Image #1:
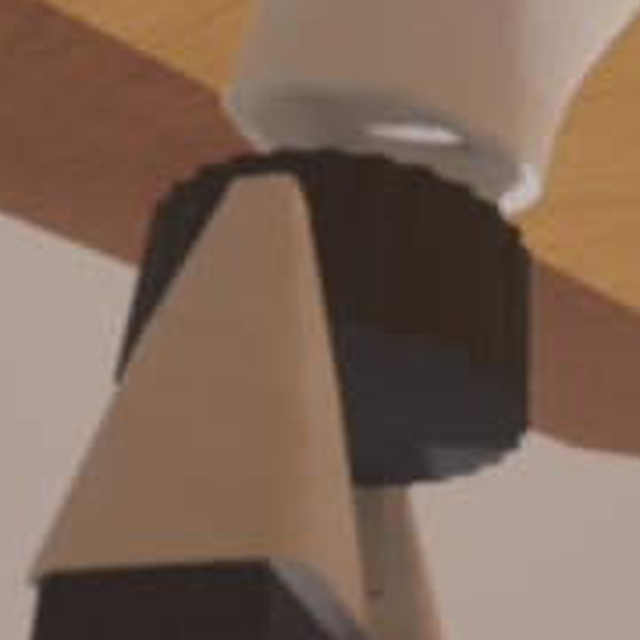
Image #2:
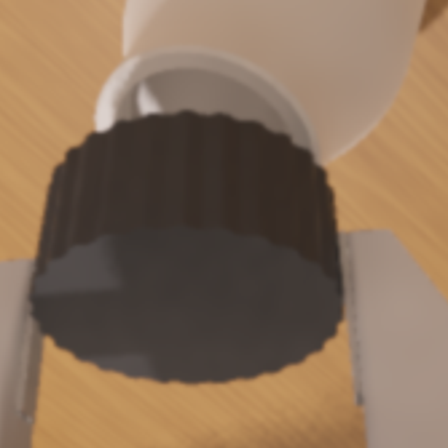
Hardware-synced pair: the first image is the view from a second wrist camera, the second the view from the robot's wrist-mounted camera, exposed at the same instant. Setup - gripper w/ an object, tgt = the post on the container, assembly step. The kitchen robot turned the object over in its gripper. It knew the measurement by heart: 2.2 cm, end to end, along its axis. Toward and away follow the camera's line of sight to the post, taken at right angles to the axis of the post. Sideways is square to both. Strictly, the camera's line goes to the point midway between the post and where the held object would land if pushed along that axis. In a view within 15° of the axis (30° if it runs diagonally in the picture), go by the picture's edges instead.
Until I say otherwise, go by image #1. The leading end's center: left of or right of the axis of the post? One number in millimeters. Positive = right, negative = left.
-0.6
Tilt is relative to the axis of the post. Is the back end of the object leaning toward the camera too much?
Yes
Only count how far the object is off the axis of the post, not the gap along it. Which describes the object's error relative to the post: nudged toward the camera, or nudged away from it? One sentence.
It's nudged toward the camera.
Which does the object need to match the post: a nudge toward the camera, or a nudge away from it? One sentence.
It needs a nudge away from the camera.
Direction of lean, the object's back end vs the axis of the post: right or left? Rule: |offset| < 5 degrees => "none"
right
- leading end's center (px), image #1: (339, 261)
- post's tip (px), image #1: (377, 156)
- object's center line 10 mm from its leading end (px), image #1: (330, 330)
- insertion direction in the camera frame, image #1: [0.29, -0.93, 0.23]
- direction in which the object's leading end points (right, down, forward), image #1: [0.10, -0.85, 0.52]
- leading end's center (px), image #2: (191, 208)
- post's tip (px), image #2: (203, 152)
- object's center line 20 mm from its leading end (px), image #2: (187, 308)
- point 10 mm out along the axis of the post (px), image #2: (186, 184)
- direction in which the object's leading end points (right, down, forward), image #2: [0.02, -0.79, 0.61]
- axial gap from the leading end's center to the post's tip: 16.1 mm
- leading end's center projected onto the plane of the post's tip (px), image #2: (218, 154)
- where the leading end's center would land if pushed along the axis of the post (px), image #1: (374, 148)
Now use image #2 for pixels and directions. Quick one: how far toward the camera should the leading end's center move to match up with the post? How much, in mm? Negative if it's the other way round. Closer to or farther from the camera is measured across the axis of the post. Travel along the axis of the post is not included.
-1.1
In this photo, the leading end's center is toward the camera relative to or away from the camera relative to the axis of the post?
toward
